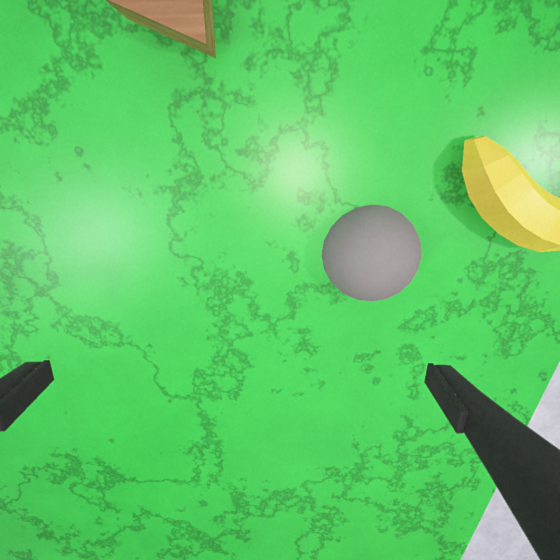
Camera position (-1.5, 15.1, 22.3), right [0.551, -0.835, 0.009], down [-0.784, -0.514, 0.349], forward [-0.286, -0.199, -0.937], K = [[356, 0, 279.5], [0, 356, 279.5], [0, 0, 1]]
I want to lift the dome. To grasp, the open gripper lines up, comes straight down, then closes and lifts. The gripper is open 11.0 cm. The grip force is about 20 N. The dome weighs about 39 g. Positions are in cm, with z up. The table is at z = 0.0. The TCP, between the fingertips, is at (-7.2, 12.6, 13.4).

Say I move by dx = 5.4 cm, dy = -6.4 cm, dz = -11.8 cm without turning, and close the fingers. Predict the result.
It slips out of the fingers as they lift.

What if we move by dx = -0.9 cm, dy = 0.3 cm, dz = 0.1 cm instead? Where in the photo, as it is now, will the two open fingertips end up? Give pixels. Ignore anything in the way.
(31, 389) and (400, 391)

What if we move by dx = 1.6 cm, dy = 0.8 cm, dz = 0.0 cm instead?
(47, 316) and (441, 320)

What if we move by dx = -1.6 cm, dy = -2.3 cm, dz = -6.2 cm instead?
(162, 341) and (389, 343)
